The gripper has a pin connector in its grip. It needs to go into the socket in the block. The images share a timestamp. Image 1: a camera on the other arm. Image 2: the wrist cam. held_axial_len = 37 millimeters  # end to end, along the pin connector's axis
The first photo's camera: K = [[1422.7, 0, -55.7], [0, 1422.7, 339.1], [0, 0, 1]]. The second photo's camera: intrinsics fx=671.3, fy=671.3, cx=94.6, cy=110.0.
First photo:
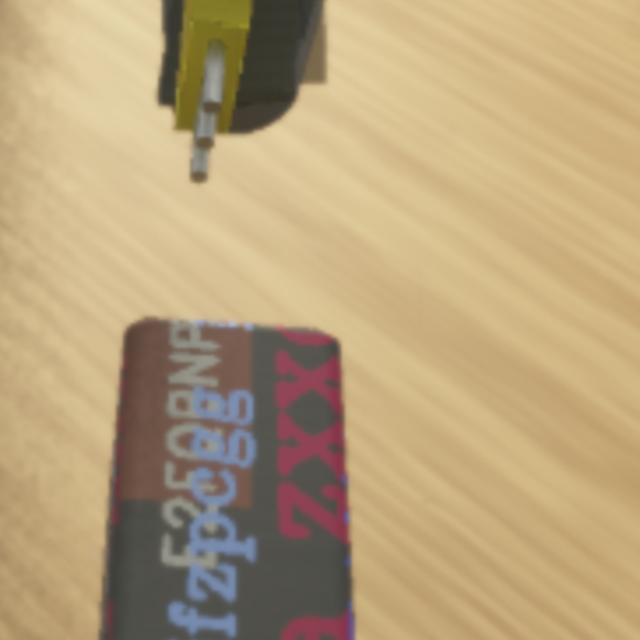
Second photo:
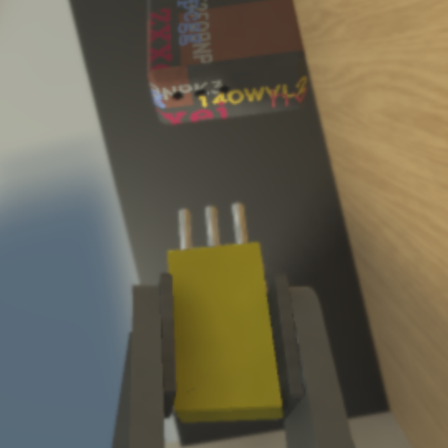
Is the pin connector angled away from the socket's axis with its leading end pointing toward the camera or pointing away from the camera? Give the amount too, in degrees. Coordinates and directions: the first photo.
Toward, 1°
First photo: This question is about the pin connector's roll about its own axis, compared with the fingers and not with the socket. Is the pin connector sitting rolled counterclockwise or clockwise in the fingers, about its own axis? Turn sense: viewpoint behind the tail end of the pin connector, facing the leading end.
Counterclockwise
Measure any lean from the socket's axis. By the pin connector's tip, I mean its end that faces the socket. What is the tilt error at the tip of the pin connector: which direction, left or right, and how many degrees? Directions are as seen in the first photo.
Left, 2°
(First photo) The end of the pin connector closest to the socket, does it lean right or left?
It leans left.
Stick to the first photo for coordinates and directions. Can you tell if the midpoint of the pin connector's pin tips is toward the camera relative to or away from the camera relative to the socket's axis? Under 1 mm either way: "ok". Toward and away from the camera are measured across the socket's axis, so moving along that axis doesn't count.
ok
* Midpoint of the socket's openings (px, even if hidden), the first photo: (198, 378)
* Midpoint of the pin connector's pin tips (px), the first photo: (205, 143)
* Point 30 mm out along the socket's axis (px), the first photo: (203, 141)
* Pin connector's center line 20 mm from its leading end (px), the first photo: (214, 16)
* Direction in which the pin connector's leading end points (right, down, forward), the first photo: [-0.16, 0.79, -0.59]
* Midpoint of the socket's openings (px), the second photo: (201, 93)
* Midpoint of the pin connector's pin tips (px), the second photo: (210, 208)
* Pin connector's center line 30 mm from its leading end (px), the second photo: (225, 369)
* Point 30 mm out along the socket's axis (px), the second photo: (209, 209)
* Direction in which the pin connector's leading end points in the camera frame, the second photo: [0.03, -0.77, 0.63]
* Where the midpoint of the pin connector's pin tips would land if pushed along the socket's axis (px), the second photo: (202, 94)
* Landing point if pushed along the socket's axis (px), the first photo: (200, 379)
